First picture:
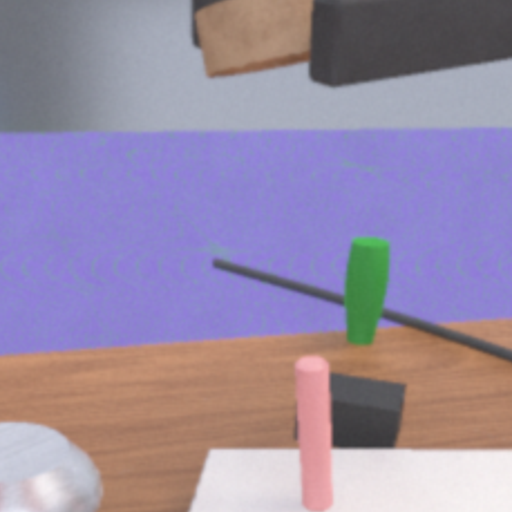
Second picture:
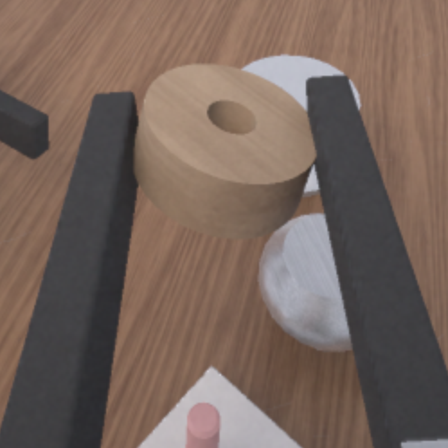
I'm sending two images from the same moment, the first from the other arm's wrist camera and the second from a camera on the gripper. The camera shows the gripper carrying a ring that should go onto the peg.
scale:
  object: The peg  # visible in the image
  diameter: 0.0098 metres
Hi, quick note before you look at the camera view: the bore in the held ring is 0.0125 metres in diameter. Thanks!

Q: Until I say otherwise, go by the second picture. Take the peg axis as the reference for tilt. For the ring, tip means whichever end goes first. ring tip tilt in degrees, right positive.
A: -11
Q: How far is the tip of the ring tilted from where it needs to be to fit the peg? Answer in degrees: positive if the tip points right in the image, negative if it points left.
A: -11°
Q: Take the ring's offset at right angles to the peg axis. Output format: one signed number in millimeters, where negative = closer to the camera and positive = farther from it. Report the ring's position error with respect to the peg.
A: 3.9
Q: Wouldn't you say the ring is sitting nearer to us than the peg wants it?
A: No
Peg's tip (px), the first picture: x=311, y=361
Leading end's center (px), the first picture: x=287, y=61
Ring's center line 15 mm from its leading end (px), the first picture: x=277, y=2
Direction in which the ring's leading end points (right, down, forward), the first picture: [0.18, 0.96, 0.21]
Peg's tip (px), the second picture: x=203, y=417
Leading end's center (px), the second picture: x=216, y=168
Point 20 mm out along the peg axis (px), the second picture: x=206, y=369
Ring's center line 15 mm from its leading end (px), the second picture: x=231, y=119
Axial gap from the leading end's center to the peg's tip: 86.6 mm
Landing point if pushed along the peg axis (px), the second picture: x=203, y=403
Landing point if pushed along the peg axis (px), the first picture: x=301, y=365
